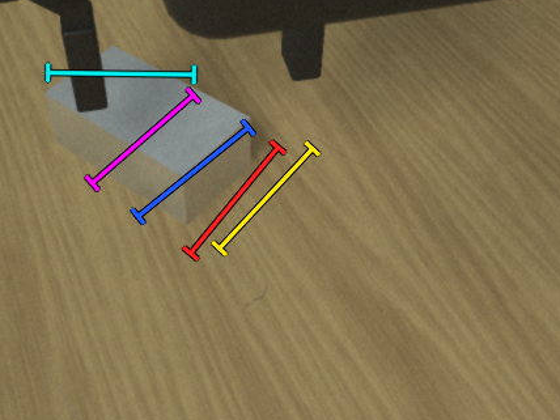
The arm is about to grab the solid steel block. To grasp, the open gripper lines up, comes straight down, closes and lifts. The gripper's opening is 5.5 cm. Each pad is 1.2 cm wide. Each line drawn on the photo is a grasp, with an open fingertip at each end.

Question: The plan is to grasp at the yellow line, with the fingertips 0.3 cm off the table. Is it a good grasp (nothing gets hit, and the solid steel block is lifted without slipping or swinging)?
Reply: No.
